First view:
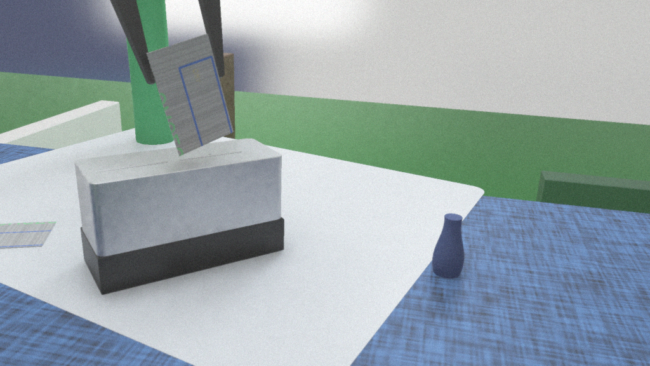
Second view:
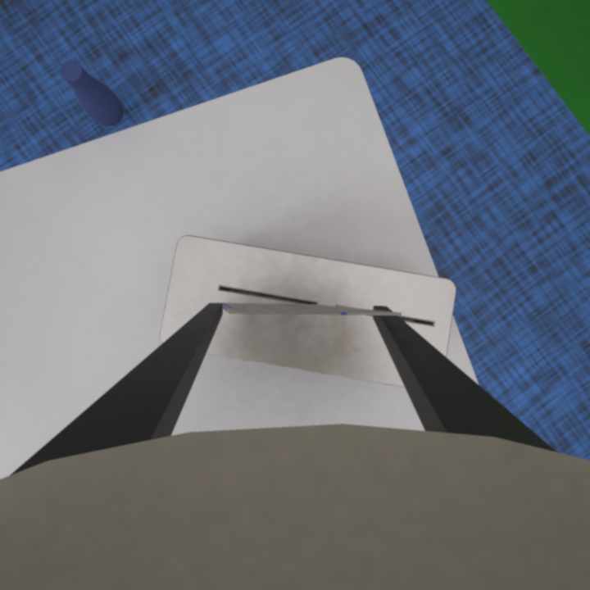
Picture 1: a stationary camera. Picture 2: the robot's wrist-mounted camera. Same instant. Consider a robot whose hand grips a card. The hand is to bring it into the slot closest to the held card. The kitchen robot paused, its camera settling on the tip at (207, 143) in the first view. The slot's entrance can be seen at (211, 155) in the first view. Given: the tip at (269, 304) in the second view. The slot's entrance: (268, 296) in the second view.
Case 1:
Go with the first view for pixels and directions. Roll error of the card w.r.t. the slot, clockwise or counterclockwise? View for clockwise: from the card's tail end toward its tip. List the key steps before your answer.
Across its tip, its midline runs from (180, 155) to (232, 132)
Matched to the slot, that would run from (178, 154) to (234, 133)
So it's rolled about 9° counterclockwise
Answer: counterclockwise

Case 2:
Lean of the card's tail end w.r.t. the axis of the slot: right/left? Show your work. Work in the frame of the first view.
Tip at (207, 143)
50 mm back along its center line: (190, 87)
If it were straight, that would be at (205, 84)
The difference has a component of 14.3 px left
At about 1.26 px/mm, that's 14.3 / 1.26 = 11.3 mm
Its tail end leans asin(11.3 / 50) = 13° that way, so its tip points right
Answer: left

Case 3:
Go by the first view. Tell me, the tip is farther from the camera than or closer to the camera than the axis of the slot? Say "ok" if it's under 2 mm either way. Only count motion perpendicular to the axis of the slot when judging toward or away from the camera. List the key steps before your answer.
Tip at (207, 143), slot at (211, 155)
Gap along the axis ≈ 9.7 mm
Pushed straight in, it lands at (207, 154)
Its miss has a component of 1.2 px farther from the camera
Scale that way ≈ 0.35 px/mm
Offset = 1.2 / 0.35 = 3.4 mm
Answer: farther

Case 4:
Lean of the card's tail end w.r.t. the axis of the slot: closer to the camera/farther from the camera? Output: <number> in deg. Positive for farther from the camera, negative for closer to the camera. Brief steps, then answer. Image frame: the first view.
If it were straight, the card would be seen about 74° from end-on
It's seen about 70° from end-on
Its tail end leans 74 - 70 = 4° closer to the camera, so its tip points farther from the camera
Answer: -4

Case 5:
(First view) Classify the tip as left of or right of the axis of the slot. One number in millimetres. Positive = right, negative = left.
-3.5

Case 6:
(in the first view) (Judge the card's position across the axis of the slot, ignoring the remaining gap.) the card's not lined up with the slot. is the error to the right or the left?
to the left
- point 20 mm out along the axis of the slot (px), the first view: (211, 132)
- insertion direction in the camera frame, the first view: [-0.04, 0.94, 0.34]
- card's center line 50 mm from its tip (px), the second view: (292, 308)
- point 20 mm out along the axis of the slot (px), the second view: (265, 294)
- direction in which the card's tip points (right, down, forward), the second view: [-0.24, 0.00, 0.97]
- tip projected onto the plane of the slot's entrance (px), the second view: (270, 304)

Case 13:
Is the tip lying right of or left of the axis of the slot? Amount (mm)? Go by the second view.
right, 1.2 mm

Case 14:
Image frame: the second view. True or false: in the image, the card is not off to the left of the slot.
True
